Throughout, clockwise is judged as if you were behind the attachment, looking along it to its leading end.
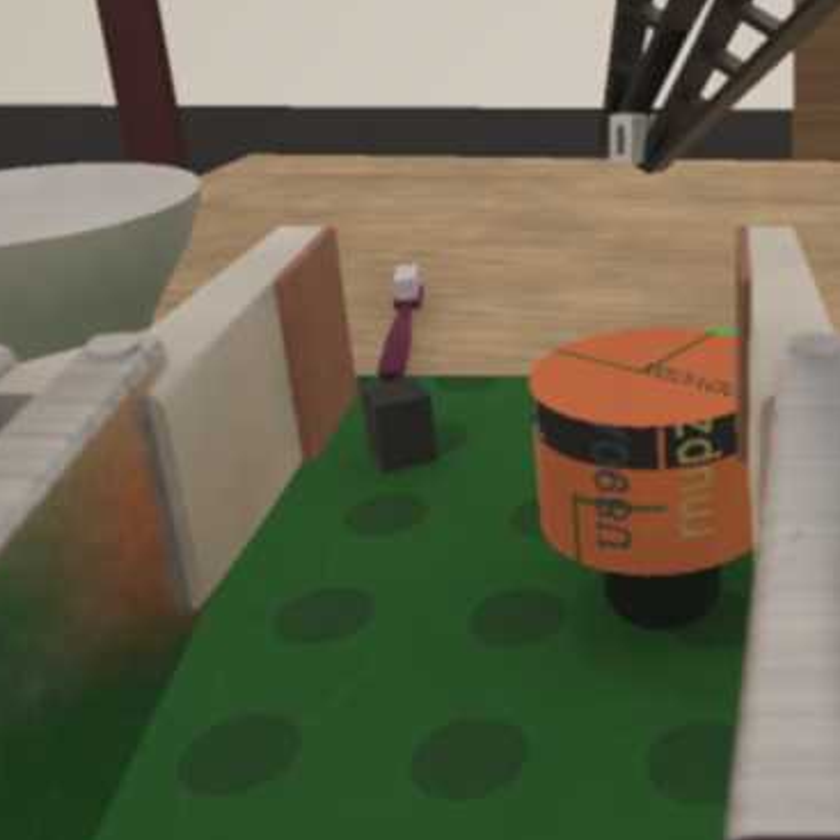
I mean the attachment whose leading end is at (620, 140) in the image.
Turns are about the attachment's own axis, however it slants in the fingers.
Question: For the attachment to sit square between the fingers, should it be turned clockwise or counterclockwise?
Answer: counterclockwise
